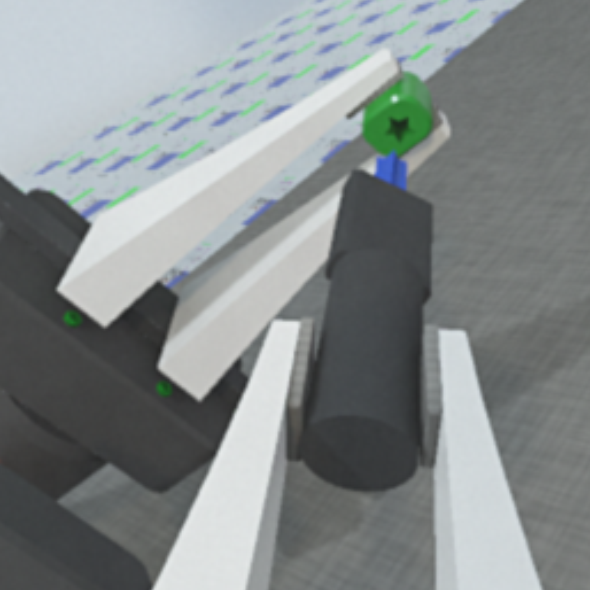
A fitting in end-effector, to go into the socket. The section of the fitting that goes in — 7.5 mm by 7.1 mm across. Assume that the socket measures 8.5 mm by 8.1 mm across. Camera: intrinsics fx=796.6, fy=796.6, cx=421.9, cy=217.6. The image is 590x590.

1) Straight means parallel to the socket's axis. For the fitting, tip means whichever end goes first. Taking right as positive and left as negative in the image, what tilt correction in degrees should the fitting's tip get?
-2°
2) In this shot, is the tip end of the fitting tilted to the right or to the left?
It's tilted to the right.
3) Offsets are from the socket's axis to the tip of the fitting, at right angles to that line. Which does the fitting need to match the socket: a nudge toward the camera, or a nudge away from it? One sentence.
It needs a nudge away from the camera.
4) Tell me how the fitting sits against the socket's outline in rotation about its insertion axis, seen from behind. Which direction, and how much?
Counterclockwise, 23 degrees
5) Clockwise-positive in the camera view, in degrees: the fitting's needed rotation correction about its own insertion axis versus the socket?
23°
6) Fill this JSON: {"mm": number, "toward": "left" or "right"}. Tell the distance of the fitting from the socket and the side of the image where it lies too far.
{"mm": 1.8, "toward": "left"}
